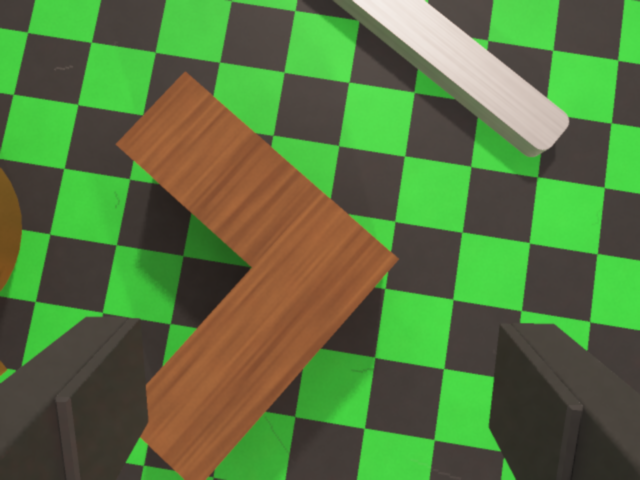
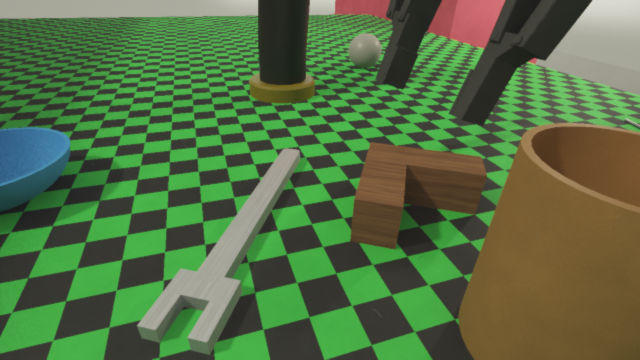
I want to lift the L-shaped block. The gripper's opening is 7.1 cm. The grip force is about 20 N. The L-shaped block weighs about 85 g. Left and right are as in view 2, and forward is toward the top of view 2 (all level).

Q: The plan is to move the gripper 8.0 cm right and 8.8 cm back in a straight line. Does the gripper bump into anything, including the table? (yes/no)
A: yes
